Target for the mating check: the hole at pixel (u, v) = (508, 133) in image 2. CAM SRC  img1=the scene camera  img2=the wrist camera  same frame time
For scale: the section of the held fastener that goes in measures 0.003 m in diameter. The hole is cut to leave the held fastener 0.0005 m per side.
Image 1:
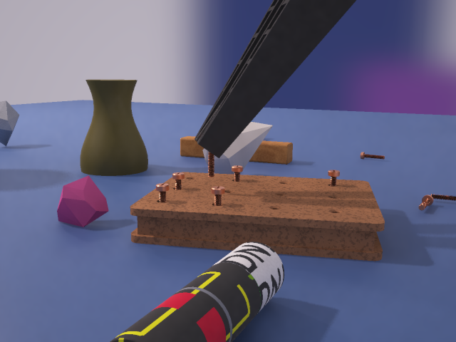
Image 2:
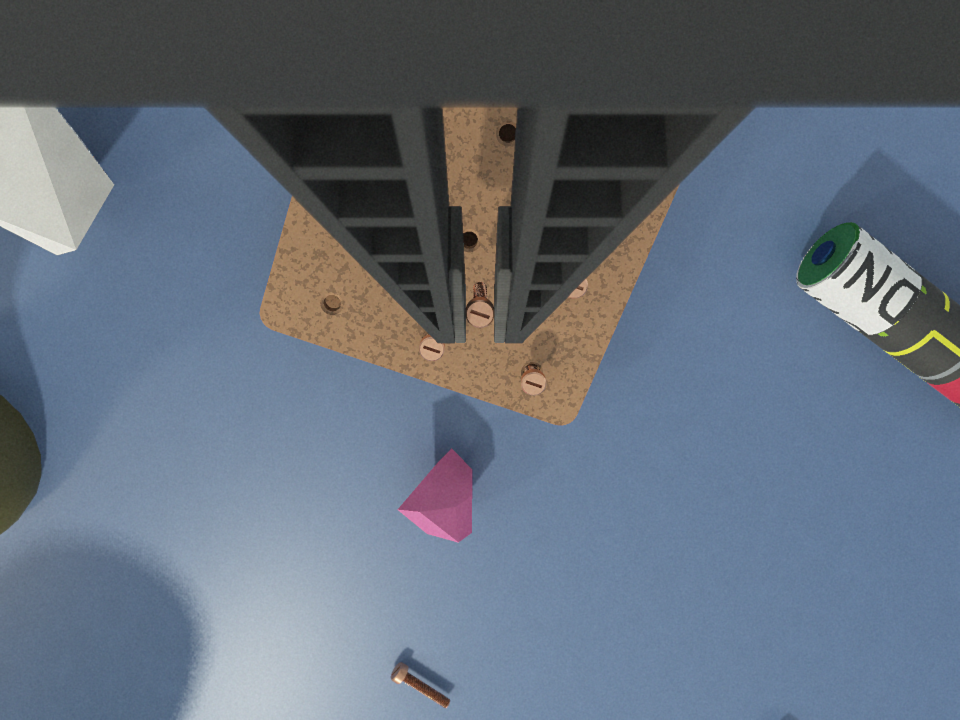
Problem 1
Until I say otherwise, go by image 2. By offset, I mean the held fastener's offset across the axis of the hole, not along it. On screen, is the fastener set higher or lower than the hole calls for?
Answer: lower
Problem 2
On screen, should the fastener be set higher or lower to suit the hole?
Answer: higher
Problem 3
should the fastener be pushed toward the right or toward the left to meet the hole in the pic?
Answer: toward the right
